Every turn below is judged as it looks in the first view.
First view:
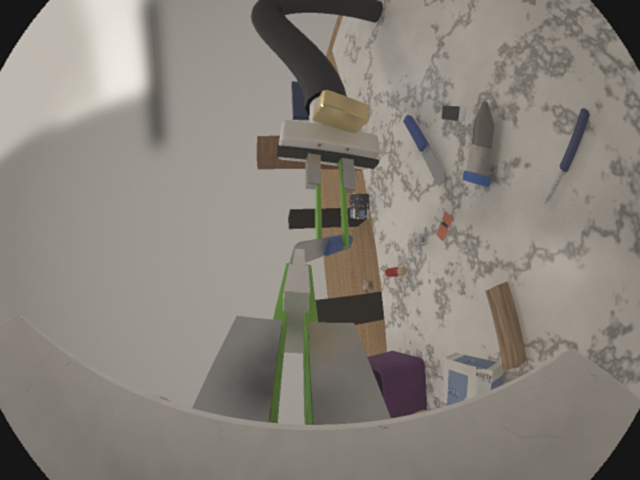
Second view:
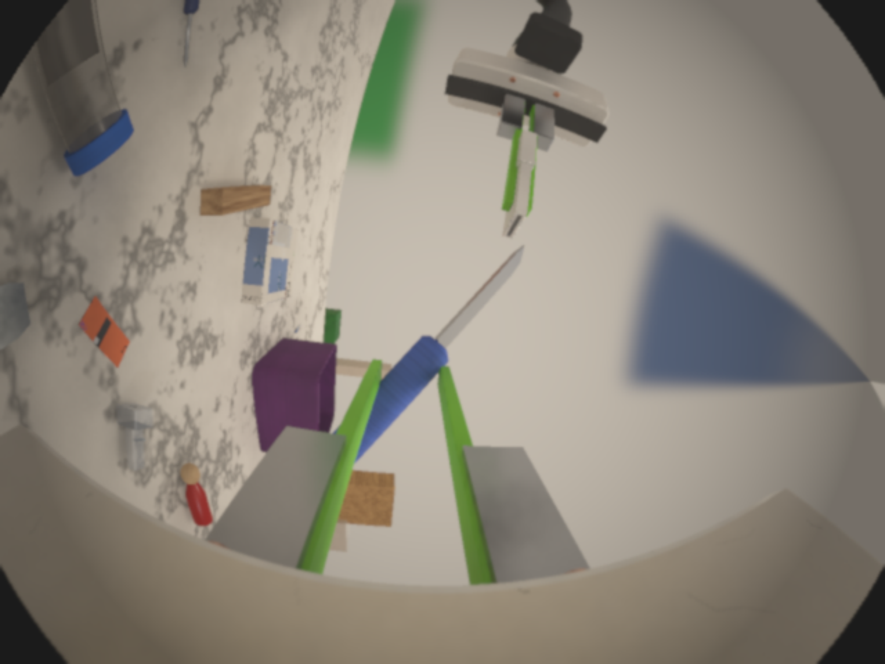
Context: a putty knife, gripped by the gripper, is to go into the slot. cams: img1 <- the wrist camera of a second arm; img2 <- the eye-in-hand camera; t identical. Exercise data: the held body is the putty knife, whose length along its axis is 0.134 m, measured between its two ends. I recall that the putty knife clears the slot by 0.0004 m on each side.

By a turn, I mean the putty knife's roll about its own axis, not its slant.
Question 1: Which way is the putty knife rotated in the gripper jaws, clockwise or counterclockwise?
Clockwise
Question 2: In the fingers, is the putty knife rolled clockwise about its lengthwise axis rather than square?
Yes
